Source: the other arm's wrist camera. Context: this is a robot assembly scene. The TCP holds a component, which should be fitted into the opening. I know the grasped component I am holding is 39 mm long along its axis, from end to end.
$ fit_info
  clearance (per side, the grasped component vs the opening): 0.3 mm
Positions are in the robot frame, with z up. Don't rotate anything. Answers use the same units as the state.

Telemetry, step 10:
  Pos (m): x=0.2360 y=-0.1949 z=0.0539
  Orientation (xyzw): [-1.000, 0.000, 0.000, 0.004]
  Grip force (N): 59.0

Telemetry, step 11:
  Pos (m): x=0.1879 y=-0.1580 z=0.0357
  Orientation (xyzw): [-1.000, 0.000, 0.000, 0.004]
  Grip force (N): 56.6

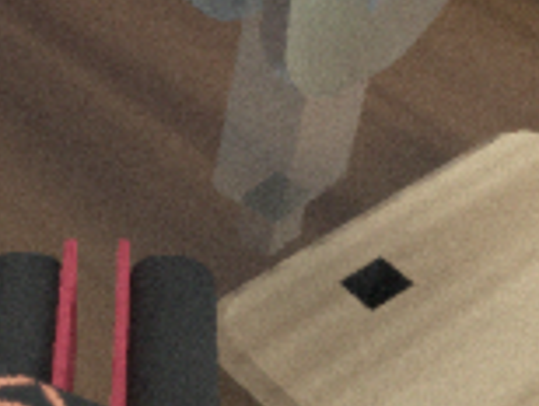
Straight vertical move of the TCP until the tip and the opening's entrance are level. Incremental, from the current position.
x=0.0000 y=0.0000 z=-0.0026

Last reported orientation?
[-1.000, 0.000, 0.000, 0.004]

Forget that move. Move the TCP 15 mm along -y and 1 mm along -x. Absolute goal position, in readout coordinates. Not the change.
x=0.1869 y=-0.1730 z=0.0357
